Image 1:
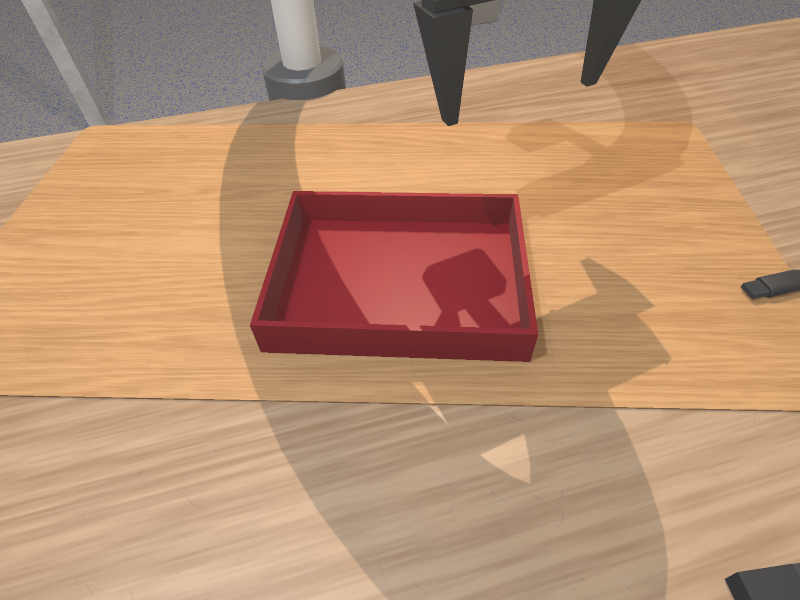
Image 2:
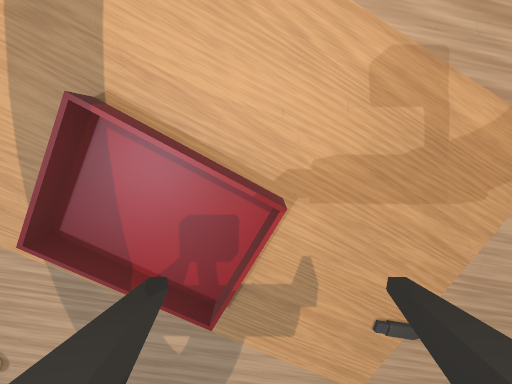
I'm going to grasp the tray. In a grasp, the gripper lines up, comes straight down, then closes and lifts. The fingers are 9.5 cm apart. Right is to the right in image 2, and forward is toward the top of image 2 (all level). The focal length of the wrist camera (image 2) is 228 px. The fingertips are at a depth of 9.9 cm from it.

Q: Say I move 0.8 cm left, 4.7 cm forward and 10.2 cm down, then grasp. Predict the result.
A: A finger hits the tray on the way in.

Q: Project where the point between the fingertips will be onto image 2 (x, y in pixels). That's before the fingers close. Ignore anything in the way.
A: [257, 151]
